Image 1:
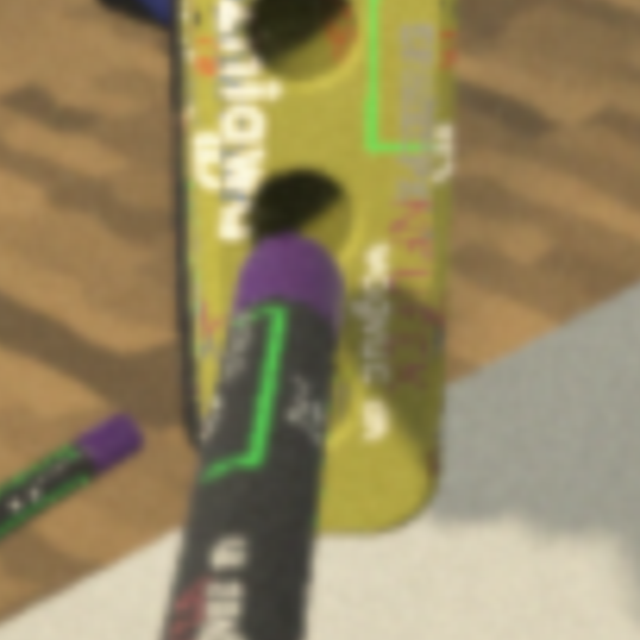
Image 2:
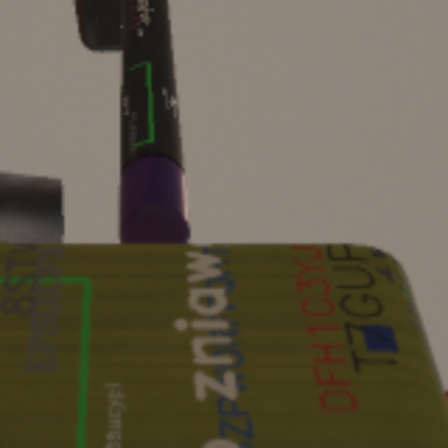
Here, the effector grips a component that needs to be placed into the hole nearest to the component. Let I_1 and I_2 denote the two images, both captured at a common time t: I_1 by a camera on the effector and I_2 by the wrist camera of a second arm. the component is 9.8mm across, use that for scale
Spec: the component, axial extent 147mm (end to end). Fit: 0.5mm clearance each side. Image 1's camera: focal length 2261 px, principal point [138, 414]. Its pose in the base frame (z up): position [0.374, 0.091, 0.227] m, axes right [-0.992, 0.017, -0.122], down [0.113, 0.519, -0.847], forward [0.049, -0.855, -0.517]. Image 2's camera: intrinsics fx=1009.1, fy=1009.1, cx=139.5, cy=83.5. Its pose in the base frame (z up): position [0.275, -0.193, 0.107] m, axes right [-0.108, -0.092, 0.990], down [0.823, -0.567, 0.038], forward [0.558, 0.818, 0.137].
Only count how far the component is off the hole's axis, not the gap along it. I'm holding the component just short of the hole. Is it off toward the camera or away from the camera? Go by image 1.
It's off toward the camera.
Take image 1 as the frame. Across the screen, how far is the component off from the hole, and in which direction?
1.9 mm to the left
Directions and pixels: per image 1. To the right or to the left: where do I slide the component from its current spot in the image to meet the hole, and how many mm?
To the right, 1.9 mm
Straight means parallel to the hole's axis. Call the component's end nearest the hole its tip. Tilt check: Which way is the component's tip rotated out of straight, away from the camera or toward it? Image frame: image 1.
The tip is rotated 2° away from the camera.
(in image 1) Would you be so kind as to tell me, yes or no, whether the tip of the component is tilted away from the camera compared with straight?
Yes
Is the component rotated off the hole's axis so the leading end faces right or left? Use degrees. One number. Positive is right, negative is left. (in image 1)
7
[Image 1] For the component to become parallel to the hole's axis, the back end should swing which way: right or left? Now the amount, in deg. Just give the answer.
7 deg right
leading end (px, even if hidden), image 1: [291, 280]
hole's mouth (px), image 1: [301, 223]
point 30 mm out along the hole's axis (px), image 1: [326, 352]
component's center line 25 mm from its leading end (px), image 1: [272, 400]
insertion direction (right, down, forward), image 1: [-0.01, -0.45, 0.89]
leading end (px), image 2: [154, 238]
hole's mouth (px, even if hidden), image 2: [147, 323]
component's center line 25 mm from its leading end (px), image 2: [151, 145]
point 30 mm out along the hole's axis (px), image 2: [143, 166]
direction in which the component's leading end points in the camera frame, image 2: [0.01, 0.45, -0.89]
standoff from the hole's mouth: 17.3 mm
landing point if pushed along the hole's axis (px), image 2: [158, 335]
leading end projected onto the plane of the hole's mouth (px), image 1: [279, 210]
